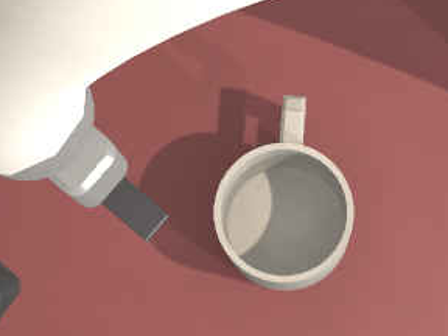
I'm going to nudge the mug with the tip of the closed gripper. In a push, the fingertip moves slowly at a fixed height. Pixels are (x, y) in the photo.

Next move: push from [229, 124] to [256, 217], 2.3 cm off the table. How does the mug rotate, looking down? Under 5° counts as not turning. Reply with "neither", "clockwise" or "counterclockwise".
counterclockwise
